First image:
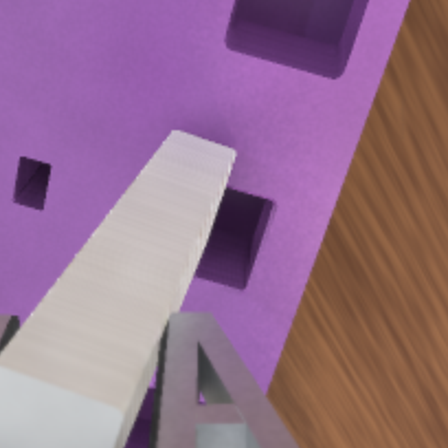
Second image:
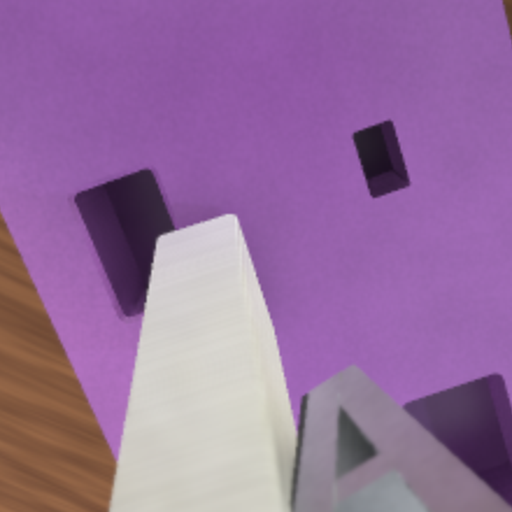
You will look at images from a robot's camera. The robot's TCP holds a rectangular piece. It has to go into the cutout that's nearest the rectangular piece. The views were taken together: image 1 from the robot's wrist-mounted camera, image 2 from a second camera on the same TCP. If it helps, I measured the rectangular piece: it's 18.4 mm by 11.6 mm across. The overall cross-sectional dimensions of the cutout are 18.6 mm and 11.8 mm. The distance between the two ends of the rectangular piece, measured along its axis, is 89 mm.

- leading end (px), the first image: (188, 189)
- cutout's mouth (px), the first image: (227, 240)
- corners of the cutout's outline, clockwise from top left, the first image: (209, 184), (274, 202), (244, 293), (183, 275)
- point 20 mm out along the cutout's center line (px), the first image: (216, 291)
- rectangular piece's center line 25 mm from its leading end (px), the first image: (163, 236)
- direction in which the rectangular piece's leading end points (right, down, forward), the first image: [0.18, -0.38, 0.91]
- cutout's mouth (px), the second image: (137, 245)
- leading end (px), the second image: (217, 287)
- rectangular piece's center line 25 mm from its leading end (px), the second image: (220, 343)
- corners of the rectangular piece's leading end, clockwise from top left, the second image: (154, 237), (235, 211), (275, 334), (200, 358)
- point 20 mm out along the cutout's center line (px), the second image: (114, 272)
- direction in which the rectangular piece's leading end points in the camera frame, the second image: [-0.13, -0.45, 0.88]
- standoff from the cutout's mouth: 3.4 mm
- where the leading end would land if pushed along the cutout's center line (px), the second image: (218, 282)
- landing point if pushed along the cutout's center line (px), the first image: (191, 182)

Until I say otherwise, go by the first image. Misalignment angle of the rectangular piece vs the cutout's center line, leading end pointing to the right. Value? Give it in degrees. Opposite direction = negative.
2.7

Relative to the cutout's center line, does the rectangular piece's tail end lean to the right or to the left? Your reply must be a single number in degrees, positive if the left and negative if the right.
2.7

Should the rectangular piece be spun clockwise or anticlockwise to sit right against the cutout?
anticlockwise

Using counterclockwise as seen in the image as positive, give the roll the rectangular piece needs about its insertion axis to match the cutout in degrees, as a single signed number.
2.2

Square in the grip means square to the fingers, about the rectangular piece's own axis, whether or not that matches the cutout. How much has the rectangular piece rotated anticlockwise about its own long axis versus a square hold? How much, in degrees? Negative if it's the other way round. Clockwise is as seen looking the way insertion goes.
-19.0

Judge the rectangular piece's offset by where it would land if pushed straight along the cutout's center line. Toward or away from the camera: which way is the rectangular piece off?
Toward the camera

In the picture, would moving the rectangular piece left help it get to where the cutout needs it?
No

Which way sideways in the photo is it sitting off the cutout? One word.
left

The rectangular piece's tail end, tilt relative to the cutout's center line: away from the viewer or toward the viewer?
toward

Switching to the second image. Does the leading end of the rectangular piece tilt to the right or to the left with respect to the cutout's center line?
left
